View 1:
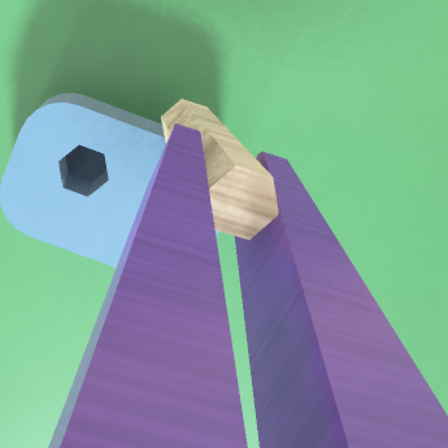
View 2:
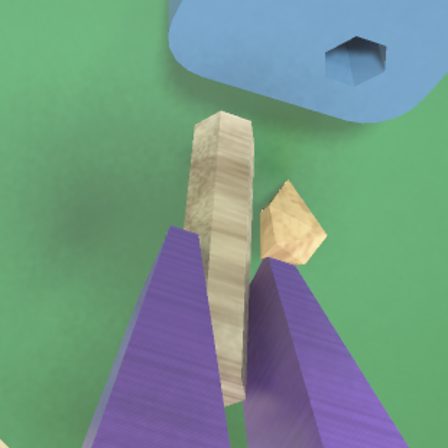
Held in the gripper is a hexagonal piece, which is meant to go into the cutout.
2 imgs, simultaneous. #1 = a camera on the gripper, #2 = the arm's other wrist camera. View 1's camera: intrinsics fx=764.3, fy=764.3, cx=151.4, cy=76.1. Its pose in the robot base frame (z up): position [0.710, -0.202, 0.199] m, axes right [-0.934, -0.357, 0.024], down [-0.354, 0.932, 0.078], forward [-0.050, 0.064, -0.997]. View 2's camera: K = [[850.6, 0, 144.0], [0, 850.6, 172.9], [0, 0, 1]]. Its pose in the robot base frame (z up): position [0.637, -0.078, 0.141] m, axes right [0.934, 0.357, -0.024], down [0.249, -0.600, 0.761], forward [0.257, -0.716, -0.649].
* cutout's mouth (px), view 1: (83, 170)
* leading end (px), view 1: (186, 125)
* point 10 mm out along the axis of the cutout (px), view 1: (80, 179)
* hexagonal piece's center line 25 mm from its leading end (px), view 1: (207, 153)
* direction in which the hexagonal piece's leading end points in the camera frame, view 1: [-0.11, -0.16, 0.98]
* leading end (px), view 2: (224, 135)
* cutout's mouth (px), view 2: (355, 62)
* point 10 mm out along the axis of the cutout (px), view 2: (363, 100)
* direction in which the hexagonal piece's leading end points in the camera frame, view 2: [0.11, -0.70, 0.70]
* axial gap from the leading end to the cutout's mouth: 8 mm
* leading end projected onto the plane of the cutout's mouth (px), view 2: (223, 105)
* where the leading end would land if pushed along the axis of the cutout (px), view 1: (184, 120)

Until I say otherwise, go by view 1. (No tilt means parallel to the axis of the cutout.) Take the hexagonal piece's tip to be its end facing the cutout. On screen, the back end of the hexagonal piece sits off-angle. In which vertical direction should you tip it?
Up

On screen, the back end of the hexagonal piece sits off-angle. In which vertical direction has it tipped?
Down

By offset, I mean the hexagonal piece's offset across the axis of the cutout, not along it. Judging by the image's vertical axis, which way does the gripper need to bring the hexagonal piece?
Down

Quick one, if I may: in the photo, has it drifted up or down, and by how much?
Up, 12 mm

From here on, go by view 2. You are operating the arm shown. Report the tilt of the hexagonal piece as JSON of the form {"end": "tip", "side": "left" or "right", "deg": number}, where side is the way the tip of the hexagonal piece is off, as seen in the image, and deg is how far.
{"end": "tip", "side": "right", "deg": 4}

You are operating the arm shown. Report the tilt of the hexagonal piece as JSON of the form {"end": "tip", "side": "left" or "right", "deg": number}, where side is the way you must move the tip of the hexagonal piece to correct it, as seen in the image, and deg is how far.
{"end": "tip", "side": "left", "deg": 4}

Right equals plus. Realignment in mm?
25 mm

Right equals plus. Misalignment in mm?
-25 mm
